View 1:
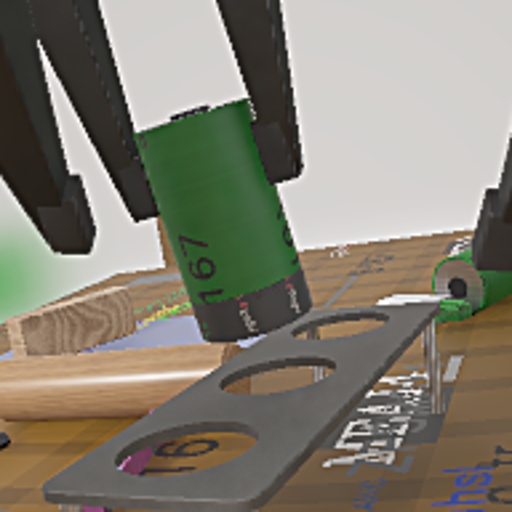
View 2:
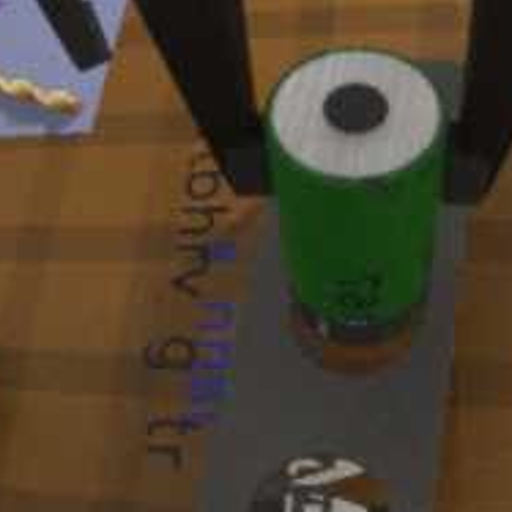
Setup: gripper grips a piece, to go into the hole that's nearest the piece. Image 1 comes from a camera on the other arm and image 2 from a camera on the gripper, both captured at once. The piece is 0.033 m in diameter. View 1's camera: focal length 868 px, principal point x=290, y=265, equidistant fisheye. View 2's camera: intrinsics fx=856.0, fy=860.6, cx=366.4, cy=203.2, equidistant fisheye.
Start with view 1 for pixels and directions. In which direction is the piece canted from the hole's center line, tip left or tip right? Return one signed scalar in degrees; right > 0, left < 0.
8

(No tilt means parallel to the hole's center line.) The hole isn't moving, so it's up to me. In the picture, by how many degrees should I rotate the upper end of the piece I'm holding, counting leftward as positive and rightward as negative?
-8°

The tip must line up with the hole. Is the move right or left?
Right

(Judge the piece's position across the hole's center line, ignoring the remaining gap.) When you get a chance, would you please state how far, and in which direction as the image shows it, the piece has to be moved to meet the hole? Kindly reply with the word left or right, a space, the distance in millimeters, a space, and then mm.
right 2.8 mm

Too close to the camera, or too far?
Too far.

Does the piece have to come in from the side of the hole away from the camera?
Yes

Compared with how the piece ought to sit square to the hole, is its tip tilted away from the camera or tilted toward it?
Away from the camera

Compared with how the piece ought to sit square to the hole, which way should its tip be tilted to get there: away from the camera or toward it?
Toward it
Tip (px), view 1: x=258, y=320
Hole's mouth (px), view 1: x=277, y=374
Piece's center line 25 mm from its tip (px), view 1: x=230, y=238
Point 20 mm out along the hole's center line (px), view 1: x=265, y=307
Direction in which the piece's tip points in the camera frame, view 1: [0.29, 0.93, 0.21]
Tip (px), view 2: x=359, y=284
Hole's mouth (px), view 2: x=355, y=311
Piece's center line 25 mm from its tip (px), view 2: x=358, y=224
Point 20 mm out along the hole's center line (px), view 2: x=344, y=277
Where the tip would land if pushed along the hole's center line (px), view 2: x=367, y=311
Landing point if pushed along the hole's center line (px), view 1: x=267, y=375

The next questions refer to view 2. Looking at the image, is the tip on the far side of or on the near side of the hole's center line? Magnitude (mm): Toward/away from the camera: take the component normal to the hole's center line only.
1.1 mm to the near side
